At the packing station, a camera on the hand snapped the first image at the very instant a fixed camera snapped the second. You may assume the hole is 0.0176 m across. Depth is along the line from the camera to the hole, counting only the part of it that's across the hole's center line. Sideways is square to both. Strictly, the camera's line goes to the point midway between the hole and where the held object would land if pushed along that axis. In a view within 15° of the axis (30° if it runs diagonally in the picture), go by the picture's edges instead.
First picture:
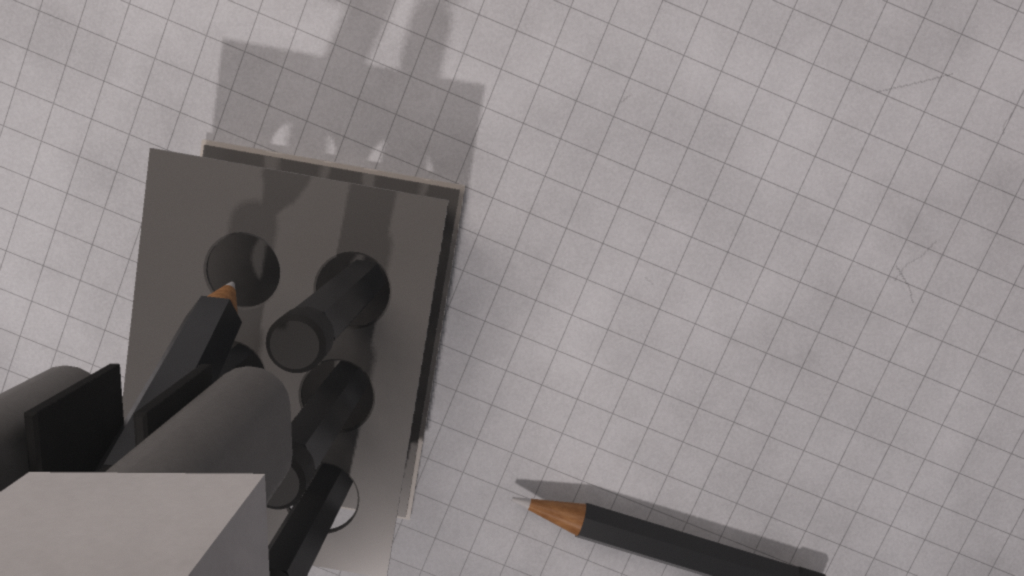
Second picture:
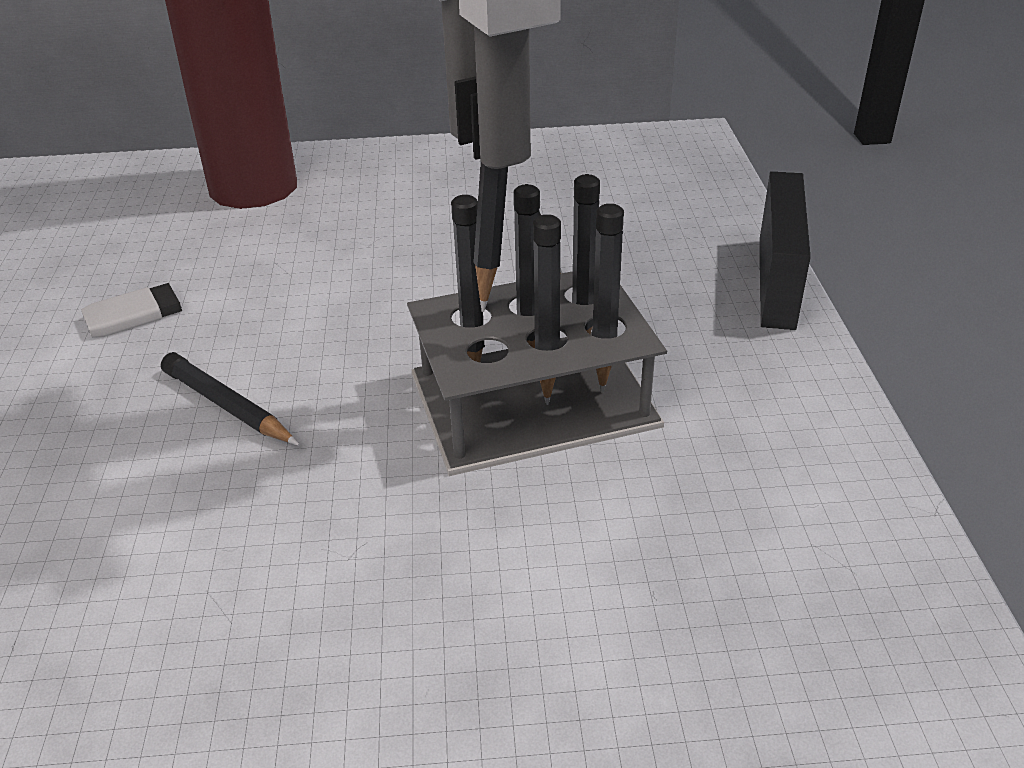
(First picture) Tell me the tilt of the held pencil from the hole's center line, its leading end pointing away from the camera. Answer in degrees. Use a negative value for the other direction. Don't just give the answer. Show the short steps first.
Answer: Leading end at (232, 284)
30 mm back along its center line: (204, 337)
If it were straight, that would be at (183, 310)
The difference has a component of 3.4 px towards the camera
At about 5.15 px/mm, that's 3.4 / 5.15 = 0.7 mm
Its tail end leans asin(0.7 / 30) = 1° that way, so its leading end points away from the camera
Answer: 1
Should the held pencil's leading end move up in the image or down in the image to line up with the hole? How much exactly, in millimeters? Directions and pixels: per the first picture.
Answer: Up, 1.4 mm
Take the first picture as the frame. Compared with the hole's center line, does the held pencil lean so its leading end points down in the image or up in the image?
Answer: Up
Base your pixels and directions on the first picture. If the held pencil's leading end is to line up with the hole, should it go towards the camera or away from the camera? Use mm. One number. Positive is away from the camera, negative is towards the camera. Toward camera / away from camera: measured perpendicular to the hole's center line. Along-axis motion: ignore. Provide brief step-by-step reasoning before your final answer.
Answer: The first picture: leading end at (232, 284), hole at (242, 271)
The second picture: leading end at (483, 311), hole at (487, 349)
Let g be the gap along the axis, d the offset away from the first picture's camera, and s the offset downward in the first picture
s ≈ 1.4 mm
In the first picture it looks 3.2 mm out along the axis: 0.32 g + 0.95 d - 0.01 s = 3.2
In the second picture it looks 15.8 mm out along the axis: 0.8 g - 0.38 d + 0.47 s = 15.8
Solving: g = 17.7 mm, d = -2.6 mm
Answer: 2.6
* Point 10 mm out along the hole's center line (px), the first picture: (229, 277)
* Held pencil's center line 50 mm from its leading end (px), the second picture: (492, 193)
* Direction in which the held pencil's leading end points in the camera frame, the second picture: [-0.08, 0.88, 0.47]
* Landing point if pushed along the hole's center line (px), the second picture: (484, 345)
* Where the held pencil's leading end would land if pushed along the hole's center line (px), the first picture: (255, 271)
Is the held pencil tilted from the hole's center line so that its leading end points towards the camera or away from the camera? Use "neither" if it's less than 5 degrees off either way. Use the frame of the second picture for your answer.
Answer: Towards
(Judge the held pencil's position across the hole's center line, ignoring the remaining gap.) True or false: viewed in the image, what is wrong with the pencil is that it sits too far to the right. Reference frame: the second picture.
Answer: False
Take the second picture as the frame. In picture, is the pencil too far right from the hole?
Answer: No
